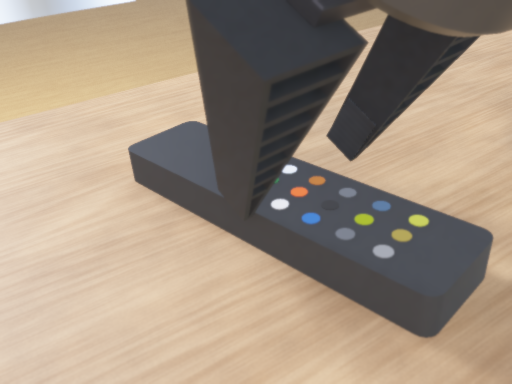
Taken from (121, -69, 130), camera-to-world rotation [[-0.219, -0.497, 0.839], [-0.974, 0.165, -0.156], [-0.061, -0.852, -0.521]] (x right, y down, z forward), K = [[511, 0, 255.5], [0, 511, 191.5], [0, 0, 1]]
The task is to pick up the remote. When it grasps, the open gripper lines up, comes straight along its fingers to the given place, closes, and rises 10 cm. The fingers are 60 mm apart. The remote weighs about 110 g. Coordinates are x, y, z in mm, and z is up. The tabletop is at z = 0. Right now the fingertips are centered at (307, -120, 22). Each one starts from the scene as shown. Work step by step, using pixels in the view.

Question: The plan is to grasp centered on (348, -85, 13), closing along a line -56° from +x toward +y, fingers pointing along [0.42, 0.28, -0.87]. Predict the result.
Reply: Open fingertips: (153, 185) and (244, 139)
Their height above the table: 13 mm
Way in: clear.
The fingers overlap it by 11 mm from their tips.
Width at the pads: 44 mm
Once gripped, the pads press on it head-on.
Weight: about 110 g
Center of mass: (278, 200)
The pads can hold that.
Answer: It's held firmly, and lifts cleanly.

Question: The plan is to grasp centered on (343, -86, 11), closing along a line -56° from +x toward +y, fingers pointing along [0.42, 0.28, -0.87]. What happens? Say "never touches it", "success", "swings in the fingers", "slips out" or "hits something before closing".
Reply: Open fingertips: (156, 194) and (248, 146)
Their height above the table: 11 mm
Way in: clear.
The fingers overlap it by 13 mm from their tips.
Width at the pads: 44 mm
Once gripped, the pads press on it head-on.
Weight: about 110 g
Center of mass: (278, 200)
The pads can hold that.
Answer: success

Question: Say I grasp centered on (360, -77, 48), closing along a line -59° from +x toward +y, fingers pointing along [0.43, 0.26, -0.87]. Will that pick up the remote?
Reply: Open fingertips: (117, 106) and (220, 71)
Their height above the table: 48 mm
Way in: clear.
Between the pads: nothing. They close 30 mm short of it.
Answer: No

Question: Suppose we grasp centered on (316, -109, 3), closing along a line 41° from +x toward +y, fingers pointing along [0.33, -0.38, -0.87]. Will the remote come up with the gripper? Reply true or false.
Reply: Open fingertips: (214, 185) and (320, 222)
Their height above the table: 3 mm
Way in: a finger hits the remote at (183, 175).
Answer: false

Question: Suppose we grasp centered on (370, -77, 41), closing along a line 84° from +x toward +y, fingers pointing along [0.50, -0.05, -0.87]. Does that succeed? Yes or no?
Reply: Open fingertips: (113, 101) and (233, 89)
Their height above the table: 41 mm
Way in: clear.
Between the pads: nothing. They close 21 mm short of it.
Answer: No

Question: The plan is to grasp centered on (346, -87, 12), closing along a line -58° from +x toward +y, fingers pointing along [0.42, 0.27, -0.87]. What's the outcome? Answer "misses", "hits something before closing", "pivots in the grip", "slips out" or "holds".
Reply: Open fingertips: (156, 188) and (249, 143)
Their height above the table: 12 mm
Way in: clear.
The fingers overlap it by 12 mm from their tips.
Width at the pads: 44 mm
Once gripped, the pads press on it head-on.
Weight: about 110 g
Center of mass: (278, 200)
The pads can hold that.
Answer: holds

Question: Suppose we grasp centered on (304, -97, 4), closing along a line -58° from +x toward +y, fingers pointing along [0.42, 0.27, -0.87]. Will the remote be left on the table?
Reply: Open fingertips: (191, 250) and (290, 190)
Their height above the table: 4 mm
Way in: a finger hits the remote at (321, 176).
Answer: Yes
